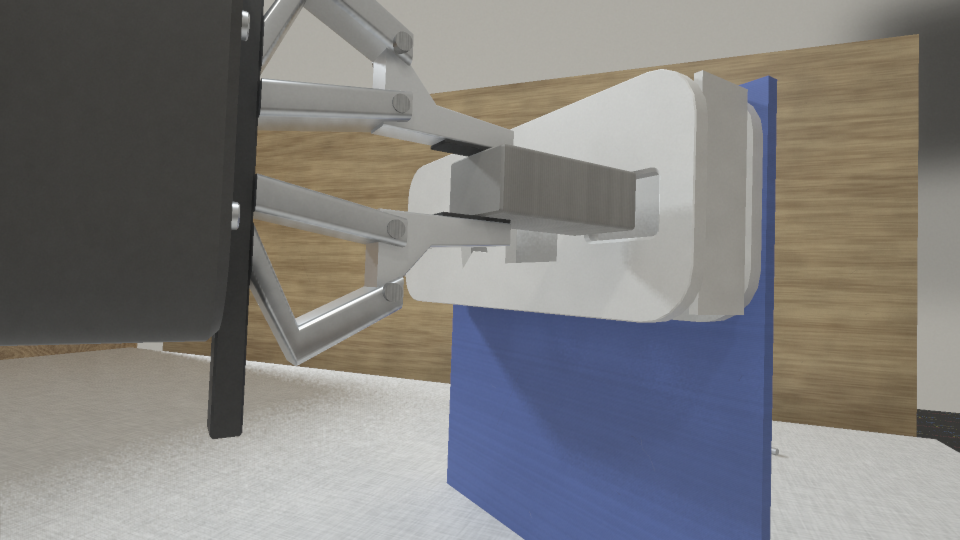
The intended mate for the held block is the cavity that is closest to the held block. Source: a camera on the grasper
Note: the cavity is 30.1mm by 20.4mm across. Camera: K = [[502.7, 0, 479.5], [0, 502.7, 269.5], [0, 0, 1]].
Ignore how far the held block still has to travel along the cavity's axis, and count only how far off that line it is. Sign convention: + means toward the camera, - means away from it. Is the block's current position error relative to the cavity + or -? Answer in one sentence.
The error is -.
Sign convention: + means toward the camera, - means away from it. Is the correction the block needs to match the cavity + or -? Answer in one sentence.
The correction is +.
